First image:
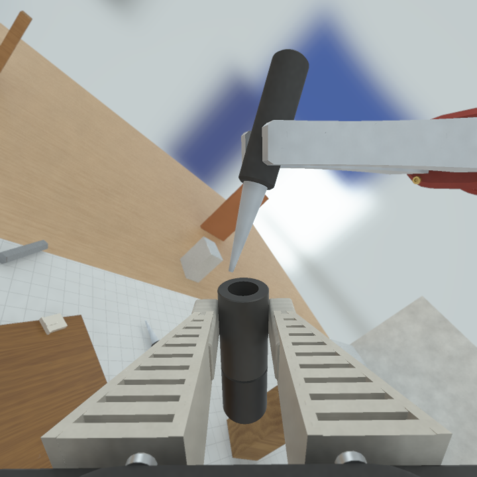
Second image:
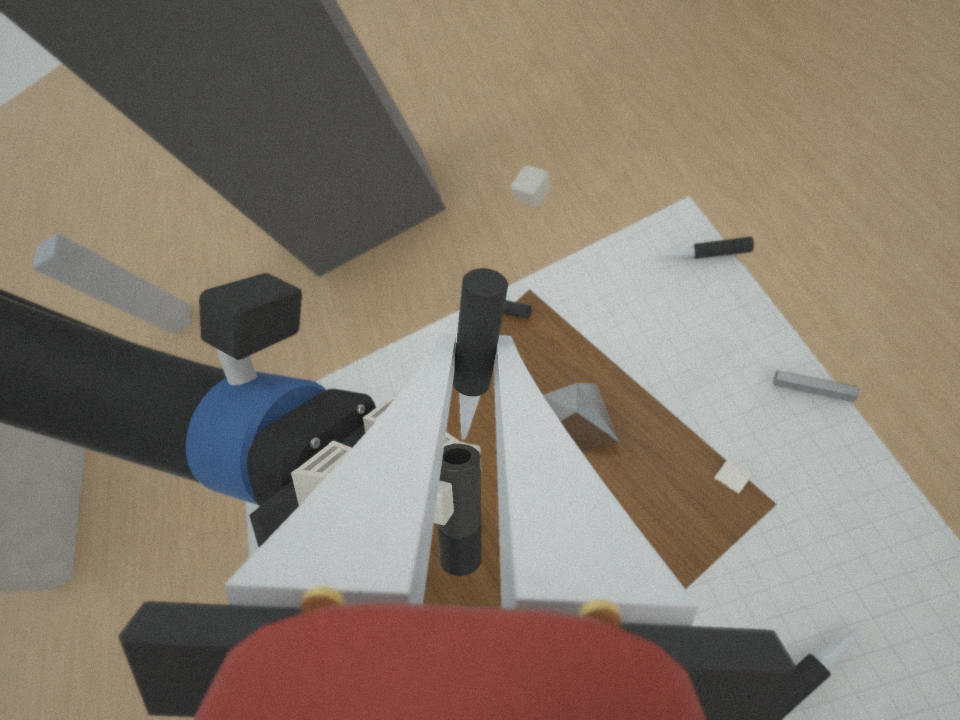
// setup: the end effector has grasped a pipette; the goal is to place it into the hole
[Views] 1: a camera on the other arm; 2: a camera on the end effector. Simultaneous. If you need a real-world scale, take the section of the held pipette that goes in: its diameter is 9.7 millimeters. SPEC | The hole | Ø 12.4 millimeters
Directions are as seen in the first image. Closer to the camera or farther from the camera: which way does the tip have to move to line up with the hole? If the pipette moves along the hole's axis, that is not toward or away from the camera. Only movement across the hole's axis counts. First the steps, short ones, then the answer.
The first image: tip at (230,271), hole at (243,288)
The second image: tip at (463,437), hole at (457,456)
Let g be the gap along the axis, d the offset away from the first image's camera, and s the offset to the right in the first image
s ≈ -4.8 mm
In the first image it looks 6.5 mm out along the axis: 0.89 g + 0.46 d + 0.01 s = 6.5
In the second image it looks 3.2 mm across the axis (right is positive): 0.9 d - 0.43 s = 3.2
Solving: g = 6.7 mm, d = 1.3 mm
Final answer: closer
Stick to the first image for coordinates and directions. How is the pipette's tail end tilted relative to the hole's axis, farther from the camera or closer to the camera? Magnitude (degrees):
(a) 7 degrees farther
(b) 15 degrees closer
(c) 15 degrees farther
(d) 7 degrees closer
c
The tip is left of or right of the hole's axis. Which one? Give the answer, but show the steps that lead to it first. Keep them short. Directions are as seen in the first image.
Tip at (230,271), hole at (243,288)
Gap along the axis ≈ 6.8 mm
Pushed straight in, it lands at (231,287)
Its miss has a component of 12.0 px left
Scale that way ≈ 2.5 px/mm
Offset = 12.0 / 2.5 = 4.8 mm
Final answer: left
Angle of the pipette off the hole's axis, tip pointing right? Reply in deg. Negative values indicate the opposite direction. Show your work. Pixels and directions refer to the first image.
Tip at (230,271)
50 mm back along its center line: (266,148)
If it were straight, that would be at (226,134)
The difference has a component of 40.9 px right
At about 2.76 px/mm, that's 40.9 / 2.76 = 14.8 mm
Its tail end leans asin(14.8 / 50) = 17° that way, so its tip points left
Final answer: -17
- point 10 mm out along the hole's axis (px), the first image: (242,264)
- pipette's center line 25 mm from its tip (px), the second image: (468,401)
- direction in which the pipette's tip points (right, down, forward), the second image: [-0.11, 0.71, 0.70]
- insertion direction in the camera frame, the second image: [0.01, 0.92, 0.39]
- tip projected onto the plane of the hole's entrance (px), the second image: (464,450)
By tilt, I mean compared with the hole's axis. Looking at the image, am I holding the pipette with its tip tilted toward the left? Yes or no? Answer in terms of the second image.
Yes
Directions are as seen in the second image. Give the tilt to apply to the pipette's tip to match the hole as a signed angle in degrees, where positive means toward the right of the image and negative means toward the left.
+5°
